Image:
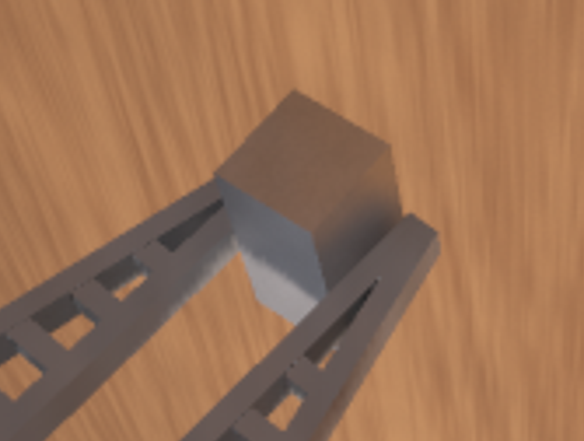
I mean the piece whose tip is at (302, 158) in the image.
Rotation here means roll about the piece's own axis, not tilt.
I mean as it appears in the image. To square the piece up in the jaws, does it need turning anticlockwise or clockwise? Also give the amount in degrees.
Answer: 5° clockwise

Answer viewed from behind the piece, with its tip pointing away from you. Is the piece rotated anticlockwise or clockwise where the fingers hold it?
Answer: clockwise
